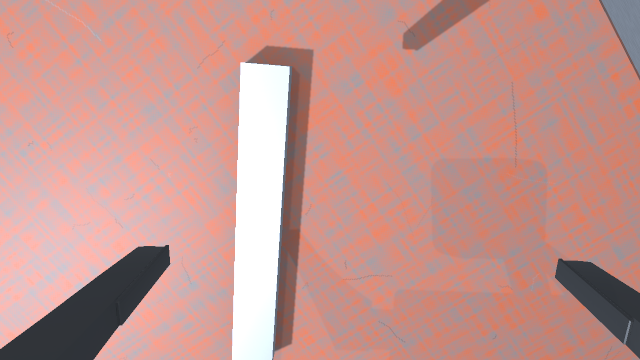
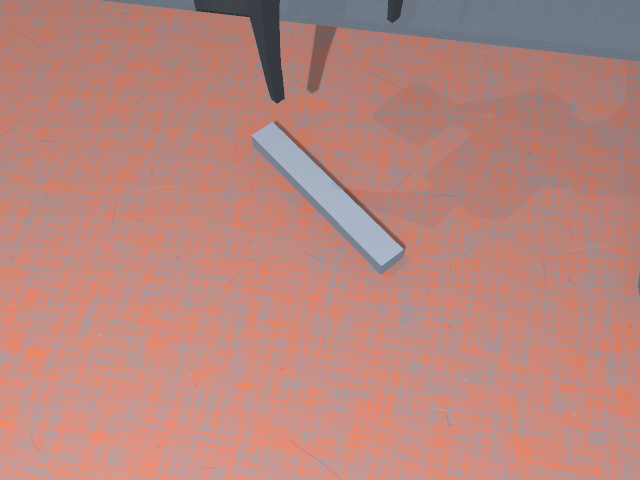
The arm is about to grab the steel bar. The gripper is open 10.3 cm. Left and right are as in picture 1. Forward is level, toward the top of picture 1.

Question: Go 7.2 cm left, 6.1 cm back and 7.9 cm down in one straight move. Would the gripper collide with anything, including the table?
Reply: No.
